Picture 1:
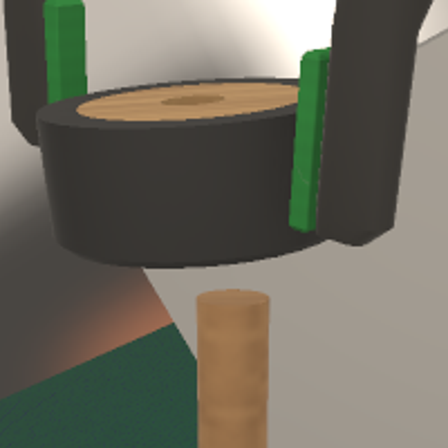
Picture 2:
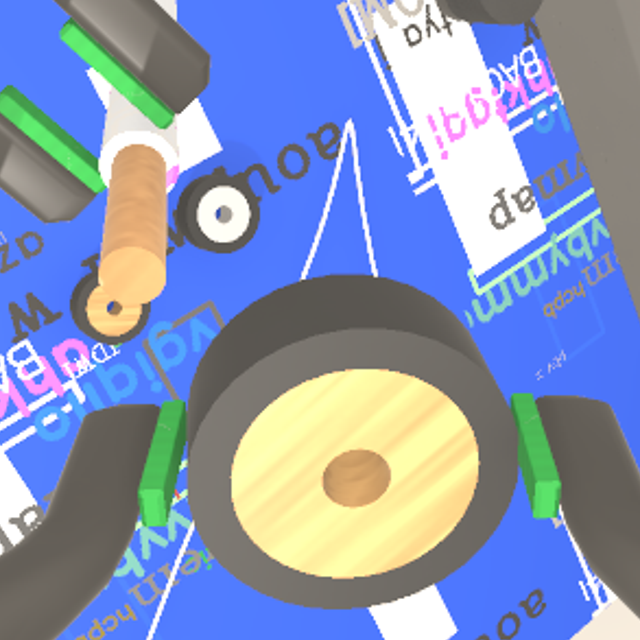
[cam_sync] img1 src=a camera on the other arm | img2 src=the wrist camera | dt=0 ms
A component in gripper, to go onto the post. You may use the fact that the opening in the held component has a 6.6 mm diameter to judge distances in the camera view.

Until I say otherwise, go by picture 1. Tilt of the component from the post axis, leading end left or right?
right
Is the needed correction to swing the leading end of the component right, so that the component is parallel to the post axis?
no
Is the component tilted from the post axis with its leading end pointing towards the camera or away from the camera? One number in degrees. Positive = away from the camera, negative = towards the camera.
+5
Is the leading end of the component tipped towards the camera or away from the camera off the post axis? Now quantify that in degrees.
away, 5 deg
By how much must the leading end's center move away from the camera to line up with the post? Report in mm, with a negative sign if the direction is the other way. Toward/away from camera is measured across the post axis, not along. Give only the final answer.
-25.6
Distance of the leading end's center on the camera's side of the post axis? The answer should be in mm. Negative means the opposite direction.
-25.6
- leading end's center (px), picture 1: (202, 228)
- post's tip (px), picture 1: (232, 297)
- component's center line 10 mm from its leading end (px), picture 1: (195, 129)
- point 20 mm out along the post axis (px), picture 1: (232, 41)
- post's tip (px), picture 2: (132, 276)
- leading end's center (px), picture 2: (339, 409)
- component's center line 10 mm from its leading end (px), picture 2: (352, 462)
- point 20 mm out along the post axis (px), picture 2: (124, 400)
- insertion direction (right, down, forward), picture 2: [-0.16, -0.53, 0.83]
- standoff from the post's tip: 1.6 mm
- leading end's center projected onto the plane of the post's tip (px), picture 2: (337, 399)
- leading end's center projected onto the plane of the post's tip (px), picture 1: (202, 243)
